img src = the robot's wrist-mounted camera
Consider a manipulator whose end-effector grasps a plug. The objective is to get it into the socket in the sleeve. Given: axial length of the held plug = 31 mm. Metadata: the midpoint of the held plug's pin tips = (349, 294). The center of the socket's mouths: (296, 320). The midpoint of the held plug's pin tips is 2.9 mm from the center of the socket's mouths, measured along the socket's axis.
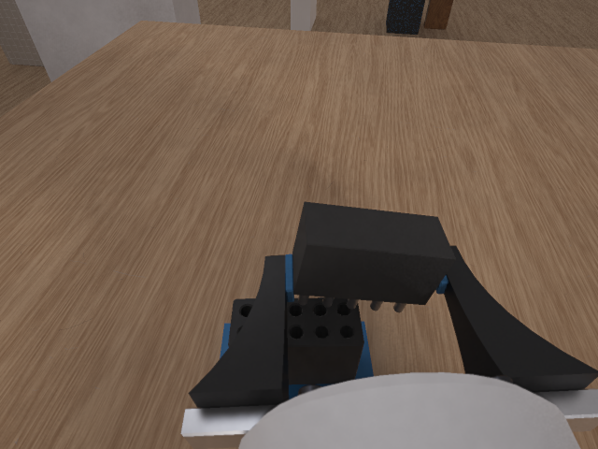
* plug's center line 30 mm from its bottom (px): (377, 231)
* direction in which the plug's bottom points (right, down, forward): [-0.17, 0.72, 0.68]
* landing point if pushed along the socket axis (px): (348, 299)

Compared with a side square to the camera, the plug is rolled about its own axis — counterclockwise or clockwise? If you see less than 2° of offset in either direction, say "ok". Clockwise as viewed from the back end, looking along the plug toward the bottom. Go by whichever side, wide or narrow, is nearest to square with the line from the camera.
counterclockwise

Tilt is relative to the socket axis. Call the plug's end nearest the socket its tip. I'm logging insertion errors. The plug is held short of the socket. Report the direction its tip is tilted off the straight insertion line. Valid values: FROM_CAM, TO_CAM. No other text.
TO_CAM

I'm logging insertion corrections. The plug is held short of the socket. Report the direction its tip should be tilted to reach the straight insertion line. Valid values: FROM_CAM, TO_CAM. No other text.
FROM_CAM

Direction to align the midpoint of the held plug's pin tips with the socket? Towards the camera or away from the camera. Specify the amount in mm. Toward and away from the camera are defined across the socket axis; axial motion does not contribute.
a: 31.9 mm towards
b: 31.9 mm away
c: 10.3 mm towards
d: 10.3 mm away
c
